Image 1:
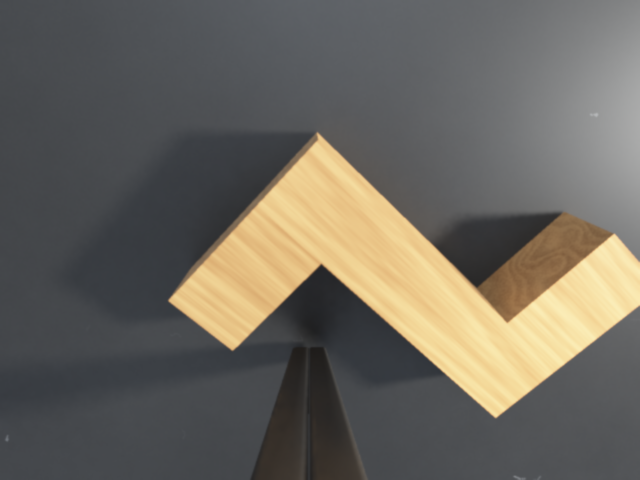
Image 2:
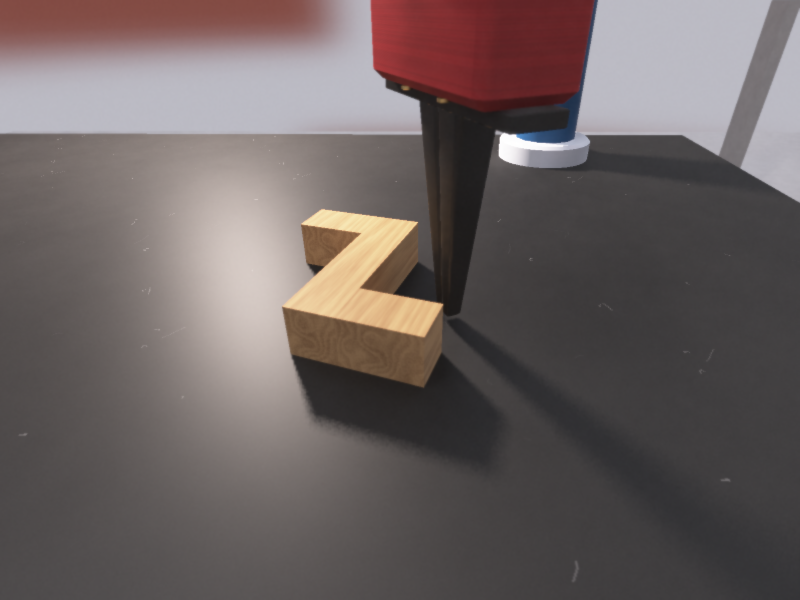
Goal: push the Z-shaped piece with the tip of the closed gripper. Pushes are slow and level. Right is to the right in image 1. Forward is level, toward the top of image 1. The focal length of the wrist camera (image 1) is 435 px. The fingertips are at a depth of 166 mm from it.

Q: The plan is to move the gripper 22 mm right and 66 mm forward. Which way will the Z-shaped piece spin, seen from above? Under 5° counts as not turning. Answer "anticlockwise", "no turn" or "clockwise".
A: clockwise
